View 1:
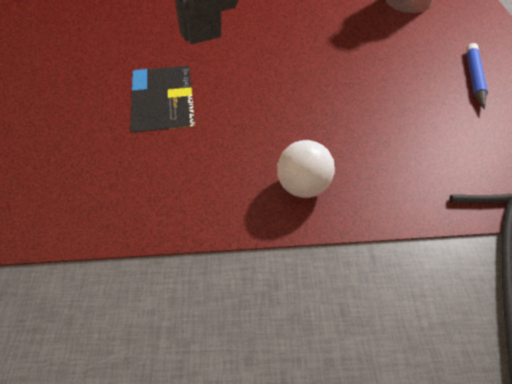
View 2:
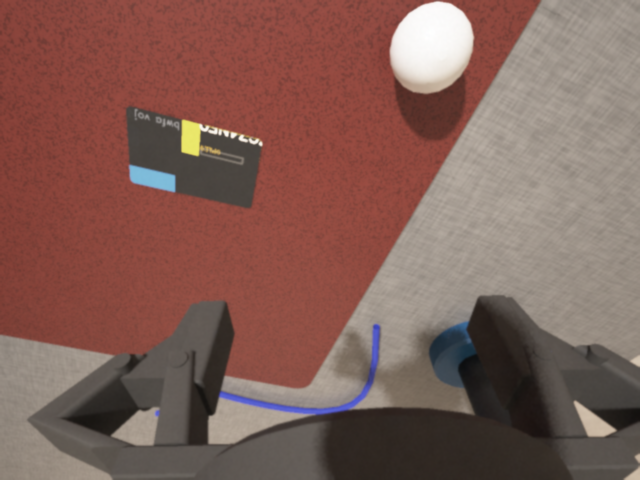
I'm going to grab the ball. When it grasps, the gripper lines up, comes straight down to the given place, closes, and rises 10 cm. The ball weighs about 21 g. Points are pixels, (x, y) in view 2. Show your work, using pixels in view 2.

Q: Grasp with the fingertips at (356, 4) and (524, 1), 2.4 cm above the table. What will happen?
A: Way in: clear.
The fingers overlap it by 1.3 cm from their tips.
They meet a corner or a slope.
That's too steep for friction to hold.
Answer: It slips out as the fingers close.
